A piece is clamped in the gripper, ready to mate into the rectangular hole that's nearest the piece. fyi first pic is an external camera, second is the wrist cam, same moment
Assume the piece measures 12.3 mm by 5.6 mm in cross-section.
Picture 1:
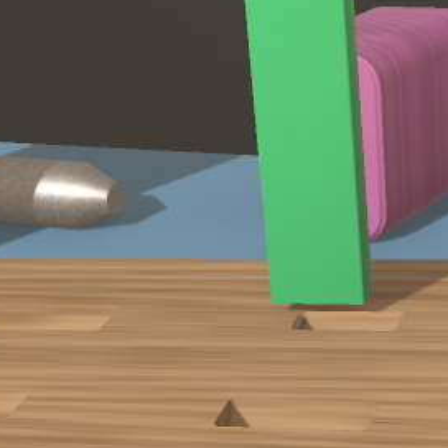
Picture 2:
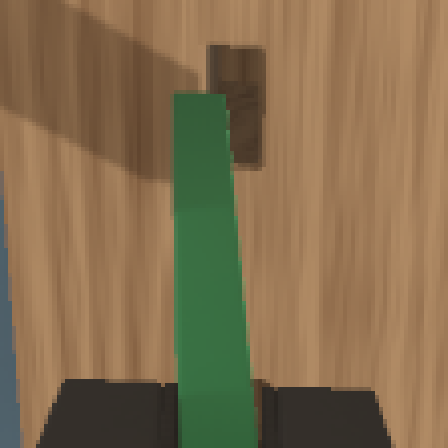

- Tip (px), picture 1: [321, 294]
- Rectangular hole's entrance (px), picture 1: [347, 320]
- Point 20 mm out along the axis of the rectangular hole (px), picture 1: [339, 169]
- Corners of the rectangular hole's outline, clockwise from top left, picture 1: [304, 312], [400, 313], [393, 329], [294, 328]
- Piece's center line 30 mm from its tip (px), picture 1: [304, 72]
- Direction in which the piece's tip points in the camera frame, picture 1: [0.12, 0.90, 0.43]
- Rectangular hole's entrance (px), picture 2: [232, 107]
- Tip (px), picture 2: [198, 150]
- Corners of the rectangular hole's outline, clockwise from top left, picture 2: [204, 45], [261, 49], [259, 167], [204, 163]
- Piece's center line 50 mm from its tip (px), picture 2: [209, 368]
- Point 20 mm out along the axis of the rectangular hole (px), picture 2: [222, 178]
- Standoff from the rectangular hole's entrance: 2.3 mm
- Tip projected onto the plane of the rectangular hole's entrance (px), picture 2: [200, 142]
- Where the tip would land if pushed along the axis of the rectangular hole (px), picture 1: [322, 311]

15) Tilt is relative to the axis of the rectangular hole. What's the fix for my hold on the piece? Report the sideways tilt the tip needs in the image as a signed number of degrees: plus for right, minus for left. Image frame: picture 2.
5°

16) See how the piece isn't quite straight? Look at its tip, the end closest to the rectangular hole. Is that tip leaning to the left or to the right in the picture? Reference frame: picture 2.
Left

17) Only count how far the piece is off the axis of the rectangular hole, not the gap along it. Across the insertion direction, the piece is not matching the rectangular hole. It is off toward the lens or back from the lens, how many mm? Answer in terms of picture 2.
Back from the lens, 4.4 mm.

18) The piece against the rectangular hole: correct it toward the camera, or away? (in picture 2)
toward the camera

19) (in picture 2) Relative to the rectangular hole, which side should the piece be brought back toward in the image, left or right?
Right

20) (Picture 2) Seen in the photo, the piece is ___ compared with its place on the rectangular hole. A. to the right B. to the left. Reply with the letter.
B
